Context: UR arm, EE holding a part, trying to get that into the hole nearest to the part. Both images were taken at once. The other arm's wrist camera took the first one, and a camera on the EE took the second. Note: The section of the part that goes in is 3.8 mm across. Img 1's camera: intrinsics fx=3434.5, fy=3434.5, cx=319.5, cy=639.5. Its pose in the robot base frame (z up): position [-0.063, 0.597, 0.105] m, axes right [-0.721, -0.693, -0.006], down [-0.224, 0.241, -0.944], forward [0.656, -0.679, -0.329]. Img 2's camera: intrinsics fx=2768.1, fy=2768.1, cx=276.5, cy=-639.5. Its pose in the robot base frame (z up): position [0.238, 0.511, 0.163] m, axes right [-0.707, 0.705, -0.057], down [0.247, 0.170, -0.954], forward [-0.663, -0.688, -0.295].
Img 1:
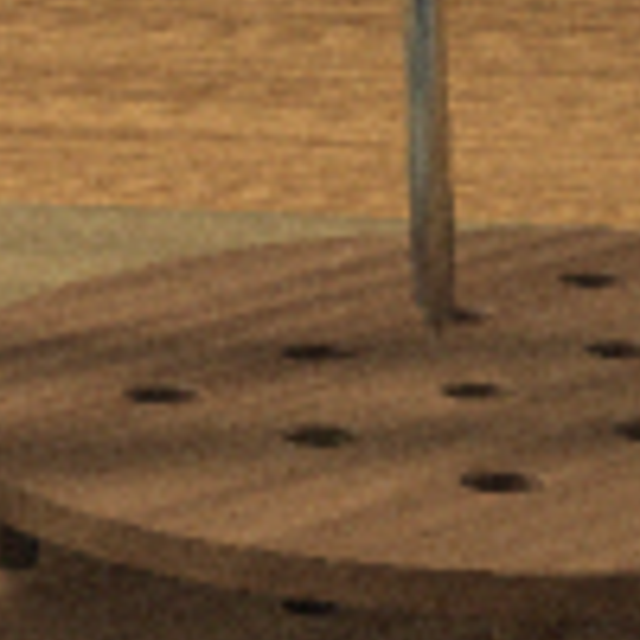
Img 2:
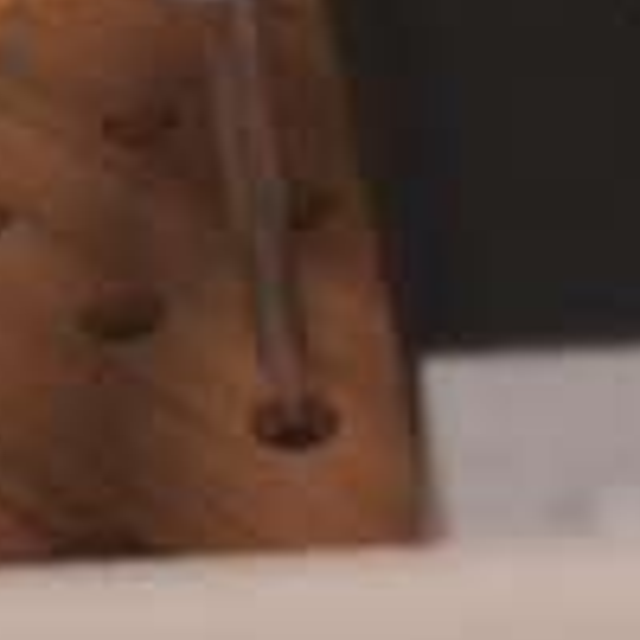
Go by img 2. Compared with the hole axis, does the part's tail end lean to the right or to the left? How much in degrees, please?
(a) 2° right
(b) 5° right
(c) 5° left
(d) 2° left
c

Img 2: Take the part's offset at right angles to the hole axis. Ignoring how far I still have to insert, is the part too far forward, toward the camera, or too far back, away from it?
It's too far forward.

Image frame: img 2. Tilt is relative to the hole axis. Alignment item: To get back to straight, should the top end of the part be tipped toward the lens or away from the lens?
The top end should be tipped 2° away from the lens.
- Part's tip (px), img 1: (437, 355)
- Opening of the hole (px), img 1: (481, 389)
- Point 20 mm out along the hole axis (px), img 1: (483, 154)
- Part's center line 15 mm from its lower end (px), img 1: (429, 177)
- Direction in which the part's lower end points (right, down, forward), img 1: [0.05, 0.97, 0.25]
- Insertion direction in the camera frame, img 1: [0.01, 0.94, 0.33]
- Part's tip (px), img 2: (294, 417)
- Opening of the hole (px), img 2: (294, 417)
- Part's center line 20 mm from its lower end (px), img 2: (253, 184)
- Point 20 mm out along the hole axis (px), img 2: (279, 181)
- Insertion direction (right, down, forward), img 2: [0.06, 0.95, 0.29]
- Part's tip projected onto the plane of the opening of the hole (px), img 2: (296, 452)
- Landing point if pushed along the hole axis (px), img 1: (437, 390)

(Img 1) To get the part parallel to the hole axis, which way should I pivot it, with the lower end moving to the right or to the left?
Left
